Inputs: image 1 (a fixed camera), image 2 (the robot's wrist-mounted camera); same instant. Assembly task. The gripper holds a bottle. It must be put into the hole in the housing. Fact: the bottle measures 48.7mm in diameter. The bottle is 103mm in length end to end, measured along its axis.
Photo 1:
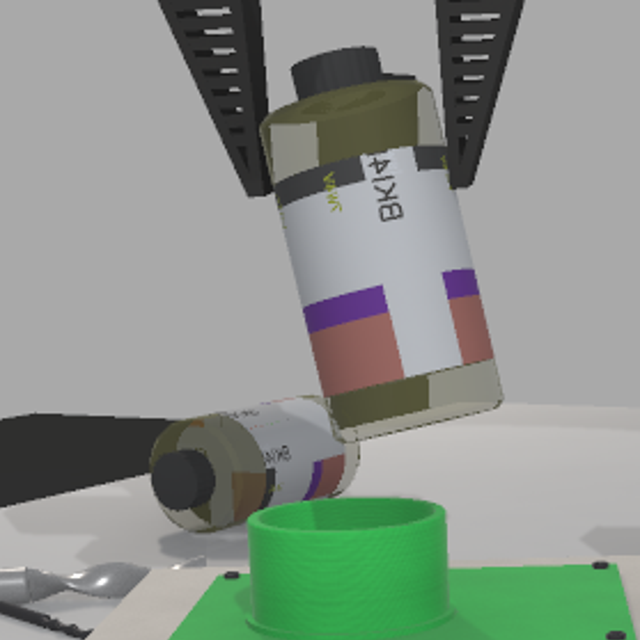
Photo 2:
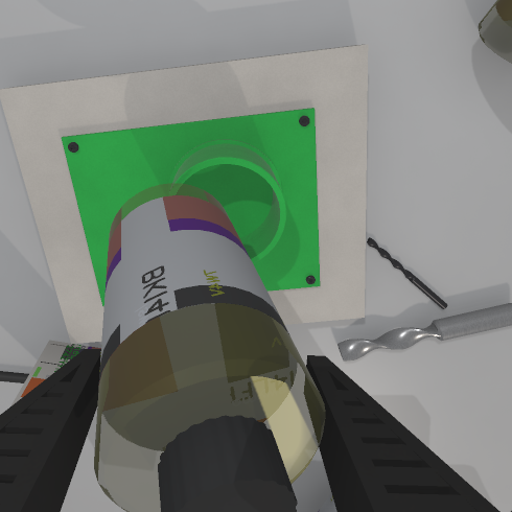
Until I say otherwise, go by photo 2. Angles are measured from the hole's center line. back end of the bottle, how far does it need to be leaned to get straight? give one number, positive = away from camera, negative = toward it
-3°
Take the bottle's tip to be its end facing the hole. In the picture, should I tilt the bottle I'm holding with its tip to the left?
No
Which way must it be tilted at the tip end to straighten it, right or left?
right
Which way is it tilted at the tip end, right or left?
left
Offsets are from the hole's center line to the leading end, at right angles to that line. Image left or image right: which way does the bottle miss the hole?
Image left
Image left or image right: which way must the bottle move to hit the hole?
Image right
